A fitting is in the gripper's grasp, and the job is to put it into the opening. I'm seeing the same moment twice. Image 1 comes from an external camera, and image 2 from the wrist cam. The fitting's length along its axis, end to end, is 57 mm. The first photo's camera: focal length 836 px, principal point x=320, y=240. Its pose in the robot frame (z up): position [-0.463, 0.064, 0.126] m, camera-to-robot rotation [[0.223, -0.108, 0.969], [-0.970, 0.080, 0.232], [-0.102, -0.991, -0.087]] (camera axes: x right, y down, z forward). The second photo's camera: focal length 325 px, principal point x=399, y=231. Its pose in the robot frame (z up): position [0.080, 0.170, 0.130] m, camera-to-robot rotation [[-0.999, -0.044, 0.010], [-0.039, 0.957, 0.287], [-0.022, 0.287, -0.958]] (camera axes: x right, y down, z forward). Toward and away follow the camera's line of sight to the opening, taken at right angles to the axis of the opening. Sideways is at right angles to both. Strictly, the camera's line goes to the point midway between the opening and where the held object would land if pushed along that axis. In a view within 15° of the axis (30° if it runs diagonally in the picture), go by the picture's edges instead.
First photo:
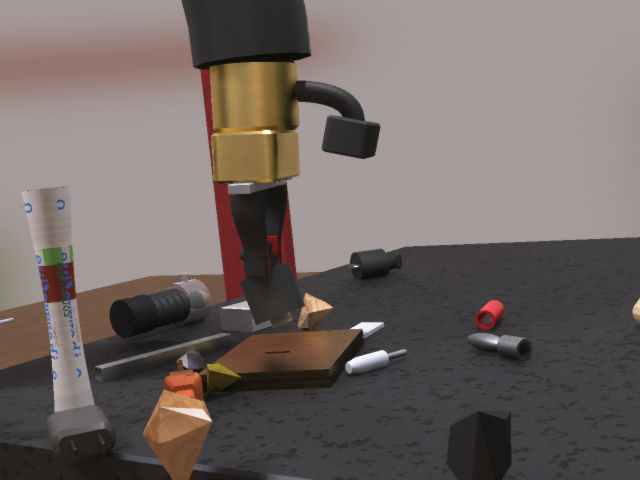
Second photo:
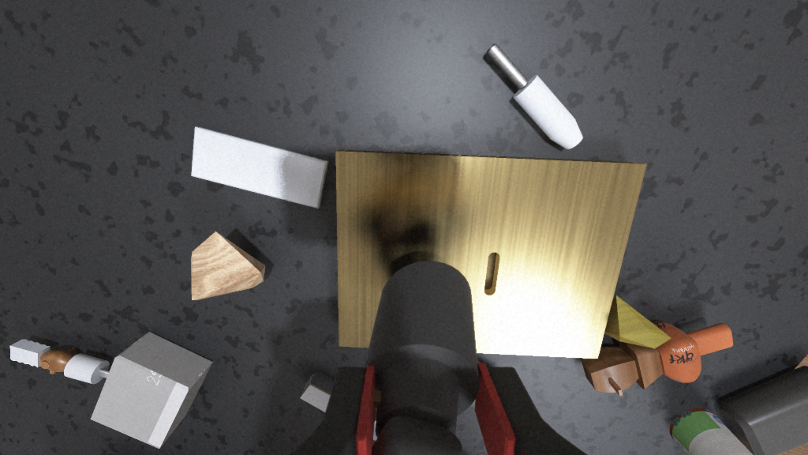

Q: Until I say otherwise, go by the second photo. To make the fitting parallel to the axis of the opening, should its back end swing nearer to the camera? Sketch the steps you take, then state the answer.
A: Tip at x=425, y=291
50 mm back along its center line: x=413, y=442
If it were straight, that would be at x=438, y=400
The difference has a component of 43.4 px further from the camera
At about 3.7 px/mm, that's 43.4 / 3.7 = 11.7 mm
Its back end leans asin(11.7 / 50) = 14° that way, so its tip points nearer to the camera
Answer: Yes
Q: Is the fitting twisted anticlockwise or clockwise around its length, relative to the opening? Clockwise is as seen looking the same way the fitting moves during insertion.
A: Clockwise
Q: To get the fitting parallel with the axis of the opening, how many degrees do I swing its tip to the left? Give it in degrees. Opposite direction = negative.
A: 11
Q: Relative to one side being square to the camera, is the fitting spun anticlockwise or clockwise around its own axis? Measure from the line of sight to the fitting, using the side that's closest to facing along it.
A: Clockwise
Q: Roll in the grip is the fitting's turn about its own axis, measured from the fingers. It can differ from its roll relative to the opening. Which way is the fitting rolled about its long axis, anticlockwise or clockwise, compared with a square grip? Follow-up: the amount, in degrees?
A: Clockwise, 17°
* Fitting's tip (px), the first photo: x=283, y=323
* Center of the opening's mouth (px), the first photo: x=277, y=352
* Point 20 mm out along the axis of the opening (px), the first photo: x=274, y=321
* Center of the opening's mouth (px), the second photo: x=491, y=274
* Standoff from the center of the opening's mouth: 13.3 mm
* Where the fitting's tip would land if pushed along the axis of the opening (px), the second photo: x=423, y=275
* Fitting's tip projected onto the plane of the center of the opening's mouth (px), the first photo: x=285, y=343
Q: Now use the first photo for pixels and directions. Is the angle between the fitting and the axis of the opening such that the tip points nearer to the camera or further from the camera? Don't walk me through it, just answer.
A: Nearer
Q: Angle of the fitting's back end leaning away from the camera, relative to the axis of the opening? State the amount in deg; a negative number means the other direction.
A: 10
